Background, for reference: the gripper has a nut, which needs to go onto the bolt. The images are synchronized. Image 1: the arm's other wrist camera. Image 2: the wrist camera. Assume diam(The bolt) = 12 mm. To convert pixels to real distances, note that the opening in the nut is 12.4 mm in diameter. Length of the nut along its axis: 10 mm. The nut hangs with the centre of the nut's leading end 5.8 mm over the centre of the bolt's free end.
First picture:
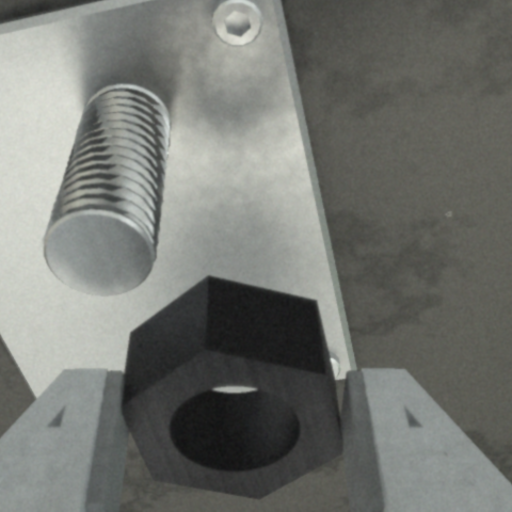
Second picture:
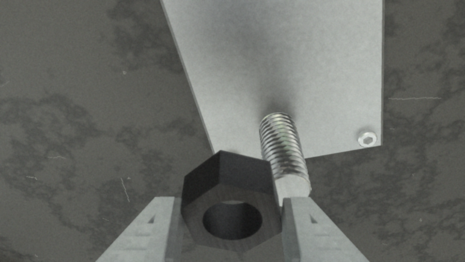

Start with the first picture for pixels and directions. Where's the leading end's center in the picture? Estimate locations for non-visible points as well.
(234, 352)

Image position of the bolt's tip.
(98, 256)

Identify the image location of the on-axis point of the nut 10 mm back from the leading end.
(234, 429)

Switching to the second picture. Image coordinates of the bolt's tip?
(288, 192)

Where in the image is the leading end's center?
(232, 185)

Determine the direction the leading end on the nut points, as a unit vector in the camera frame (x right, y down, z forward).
[0.00, -0.60, 0.80]

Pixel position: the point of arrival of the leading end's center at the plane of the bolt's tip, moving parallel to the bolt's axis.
(232, 168)

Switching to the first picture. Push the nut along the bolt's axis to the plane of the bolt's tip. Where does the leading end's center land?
(234, 314)

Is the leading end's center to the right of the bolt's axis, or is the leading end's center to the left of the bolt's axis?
Right

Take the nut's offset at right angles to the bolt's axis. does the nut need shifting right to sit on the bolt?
no

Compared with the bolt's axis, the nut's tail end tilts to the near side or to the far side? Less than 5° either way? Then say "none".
none

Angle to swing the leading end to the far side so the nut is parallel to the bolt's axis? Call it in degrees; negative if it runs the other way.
0

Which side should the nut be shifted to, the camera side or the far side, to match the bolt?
The camera side, 6.4 mm.

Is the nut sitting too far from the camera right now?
Yes
